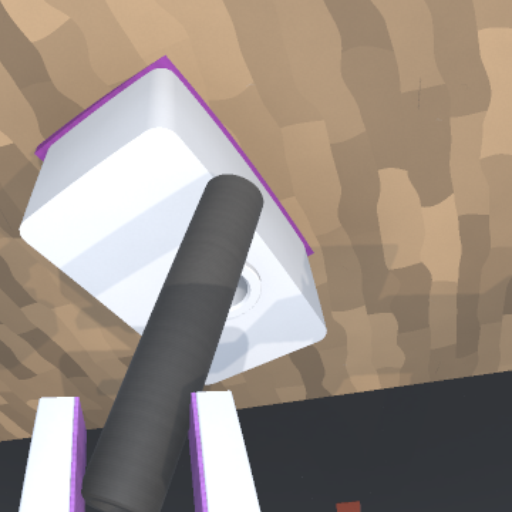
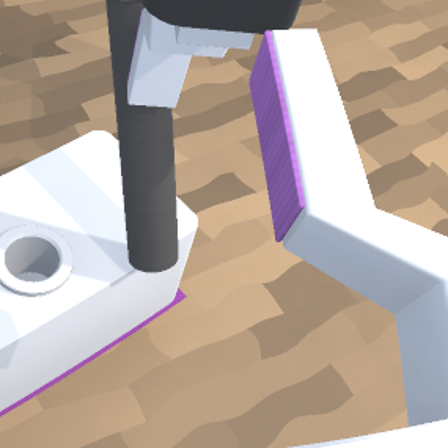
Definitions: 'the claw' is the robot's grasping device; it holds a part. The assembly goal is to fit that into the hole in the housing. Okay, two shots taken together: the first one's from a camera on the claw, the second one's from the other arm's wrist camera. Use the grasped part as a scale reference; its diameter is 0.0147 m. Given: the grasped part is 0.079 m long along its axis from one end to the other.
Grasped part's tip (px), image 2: [153, 257]
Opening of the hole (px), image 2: [31, 256]
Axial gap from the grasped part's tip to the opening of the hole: 2.7 mm
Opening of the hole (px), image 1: [220, 292]
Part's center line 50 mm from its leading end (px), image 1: [169, 369]
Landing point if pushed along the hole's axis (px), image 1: [233, 191]
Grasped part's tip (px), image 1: [234, 197]
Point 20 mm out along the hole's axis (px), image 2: [32, 215]
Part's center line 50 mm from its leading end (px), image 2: [143, 103]

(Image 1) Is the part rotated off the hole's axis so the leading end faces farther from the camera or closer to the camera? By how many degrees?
Closer, 6.5°

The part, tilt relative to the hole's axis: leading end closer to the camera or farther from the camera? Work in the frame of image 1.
Closer

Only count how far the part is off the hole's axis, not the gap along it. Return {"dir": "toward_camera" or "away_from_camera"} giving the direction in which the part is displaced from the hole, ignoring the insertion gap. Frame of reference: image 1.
{"dir": "toward_camera"}

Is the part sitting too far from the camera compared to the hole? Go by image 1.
No
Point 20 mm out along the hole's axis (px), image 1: [225, 343]

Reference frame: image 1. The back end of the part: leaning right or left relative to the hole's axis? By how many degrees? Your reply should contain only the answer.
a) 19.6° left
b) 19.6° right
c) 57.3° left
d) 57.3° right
a
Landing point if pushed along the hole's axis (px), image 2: [152, 262]

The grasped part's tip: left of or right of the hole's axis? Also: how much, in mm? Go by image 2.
Right, 35.2 mm

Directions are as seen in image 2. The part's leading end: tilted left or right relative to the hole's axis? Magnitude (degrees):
Right, 11.7°

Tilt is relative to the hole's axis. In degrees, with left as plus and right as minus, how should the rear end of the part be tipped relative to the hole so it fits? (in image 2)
-11.7°
